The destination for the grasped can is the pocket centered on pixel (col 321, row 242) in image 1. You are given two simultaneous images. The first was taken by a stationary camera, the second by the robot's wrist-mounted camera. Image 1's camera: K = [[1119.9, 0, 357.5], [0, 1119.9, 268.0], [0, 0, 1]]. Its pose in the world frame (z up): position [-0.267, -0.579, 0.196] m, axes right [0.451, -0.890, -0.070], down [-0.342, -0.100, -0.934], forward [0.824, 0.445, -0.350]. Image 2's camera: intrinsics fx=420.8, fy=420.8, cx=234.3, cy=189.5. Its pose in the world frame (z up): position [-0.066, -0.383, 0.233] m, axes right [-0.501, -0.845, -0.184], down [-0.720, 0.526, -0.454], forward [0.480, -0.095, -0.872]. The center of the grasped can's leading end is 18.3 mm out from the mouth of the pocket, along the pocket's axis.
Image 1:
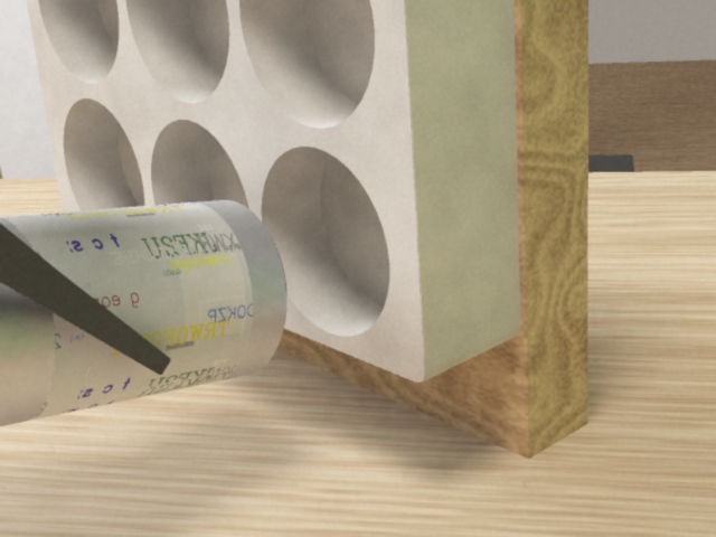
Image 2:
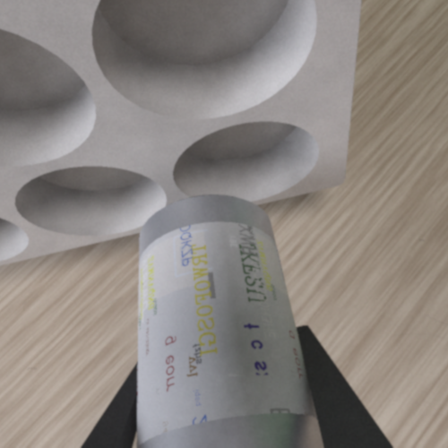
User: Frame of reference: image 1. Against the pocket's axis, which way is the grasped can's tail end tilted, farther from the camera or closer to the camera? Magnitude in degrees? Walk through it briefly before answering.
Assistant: If it were straight, the grasped can would be seen about 59° from end-on
It's seen about 54° from end-on
Its tail end leans 59 - 54 = 5° closer to the camera, so its leading end points farther from the camera
So: closer, 5 degrees

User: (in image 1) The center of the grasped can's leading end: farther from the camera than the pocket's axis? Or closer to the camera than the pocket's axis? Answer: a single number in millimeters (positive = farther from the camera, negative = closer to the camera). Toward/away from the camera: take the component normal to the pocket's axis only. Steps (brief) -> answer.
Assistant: Image 1: leading end at (235, 287), pocket at (321, 242)
Image 2: leading end at (206, 233), pocket at (246, 168)
Let g be the gap along the axis, d the offset away from image 1's camera, and s the offset downward in image 1
s ≈ 4.1 mm
In image 1 it looks 31.5 mm out along the axis: 0.81 g + 0.59 d = 31.5
In image 2 it looks -23.4 mm across the axis (right is positive): -0.89 d + 0.46 s = -23.4
Solving: g = 18.2 mm, d = 28.4 mm
So: +28.4

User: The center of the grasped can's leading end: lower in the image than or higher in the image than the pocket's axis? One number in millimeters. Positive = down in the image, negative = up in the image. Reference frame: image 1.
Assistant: +4.1

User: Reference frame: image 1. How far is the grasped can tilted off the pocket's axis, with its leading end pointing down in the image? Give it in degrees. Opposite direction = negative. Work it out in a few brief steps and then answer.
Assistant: Leading end at (235, 287)
50 mm back along its center line: (99, 306)
If it were straight, that would be at (100, 336)
The difference has a component of 28.4 px up in the image
At about 3.35 px/mm, that's 28.4 / 3.35 = 8.5 mm
Its tail end leans asin(8.5 / 50) = 10° that way, so its leading end points down in the image
So: +10
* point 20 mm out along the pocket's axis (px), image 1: (272, 260)
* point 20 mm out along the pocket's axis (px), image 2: (255, 210)
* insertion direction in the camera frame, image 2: [-0.16, -0.86, 0.48]
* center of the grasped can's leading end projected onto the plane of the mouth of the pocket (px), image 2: (201, 197)
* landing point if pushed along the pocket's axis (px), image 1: (279, 271)

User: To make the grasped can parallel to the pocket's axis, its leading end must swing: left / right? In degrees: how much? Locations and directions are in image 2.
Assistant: left, 1 degree

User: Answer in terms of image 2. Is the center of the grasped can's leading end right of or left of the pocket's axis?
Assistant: left
